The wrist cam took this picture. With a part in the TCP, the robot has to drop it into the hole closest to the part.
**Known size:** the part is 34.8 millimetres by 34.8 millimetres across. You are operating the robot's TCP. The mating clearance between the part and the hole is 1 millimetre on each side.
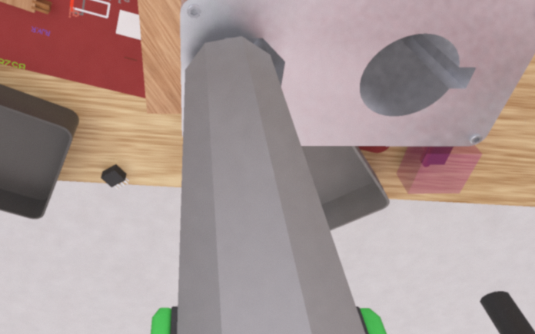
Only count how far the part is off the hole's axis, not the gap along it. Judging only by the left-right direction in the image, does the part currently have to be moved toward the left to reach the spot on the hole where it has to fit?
No

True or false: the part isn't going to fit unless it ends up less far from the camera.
False
